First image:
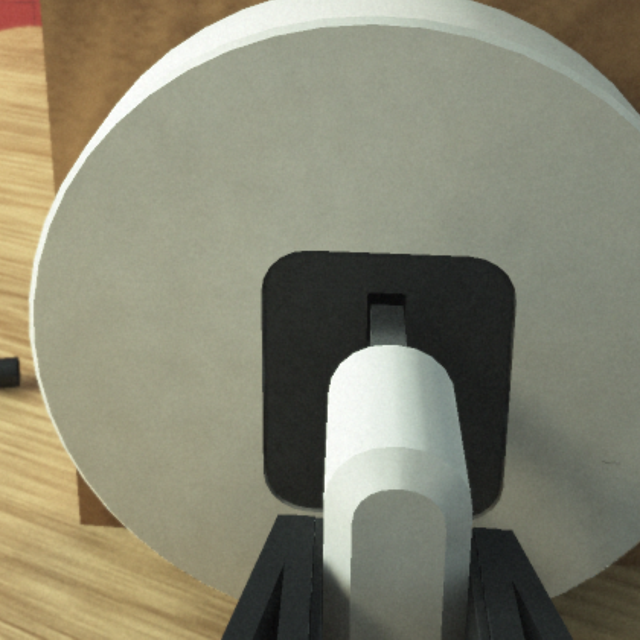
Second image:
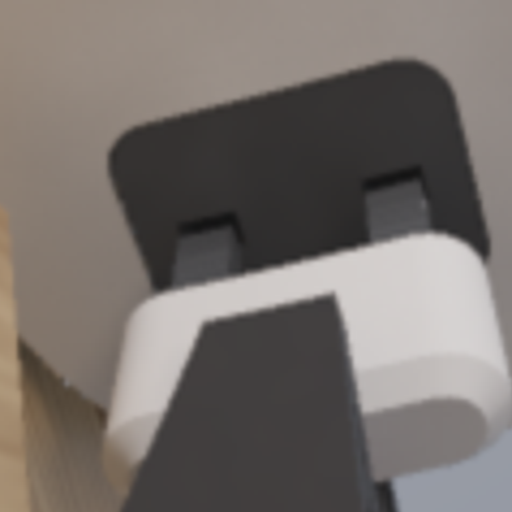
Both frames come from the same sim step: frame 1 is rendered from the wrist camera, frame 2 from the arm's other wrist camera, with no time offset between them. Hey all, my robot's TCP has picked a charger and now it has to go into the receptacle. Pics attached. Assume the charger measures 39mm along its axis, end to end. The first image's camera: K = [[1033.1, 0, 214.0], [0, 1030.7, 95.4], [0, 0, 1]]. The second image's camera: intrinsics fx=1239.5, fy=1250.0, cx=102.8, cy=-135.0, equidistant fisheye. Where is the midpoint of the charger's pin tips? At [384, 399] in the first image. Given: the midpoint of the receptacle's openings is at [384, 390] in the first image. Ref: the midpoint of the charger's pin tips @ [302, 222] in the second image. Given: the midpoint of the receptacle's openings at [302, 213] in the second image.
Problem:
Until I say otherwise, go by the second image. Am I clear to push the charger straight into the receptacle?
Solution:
Yes. It's lined up and straight, so push it straight in.
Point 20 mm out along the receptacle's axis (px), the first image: [387, 490]
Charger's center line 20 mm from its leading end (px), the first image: [388, 500]
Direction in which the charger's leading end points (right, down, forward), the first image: [0.13, -0.30, 0.95]
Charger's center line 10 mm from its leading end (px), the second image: [303, 273]
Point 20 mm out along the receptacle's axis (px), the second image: [302, 319]
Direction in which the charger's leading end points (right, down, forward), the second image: [0.13, -0.30, 0.95]
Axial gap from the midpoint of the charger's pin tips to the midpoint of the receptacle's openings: 1.9 mm
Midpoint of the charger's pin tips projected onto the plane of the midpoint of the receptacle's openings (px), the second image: [302, 213]
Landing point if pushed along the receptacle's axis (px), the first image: [384, 390]
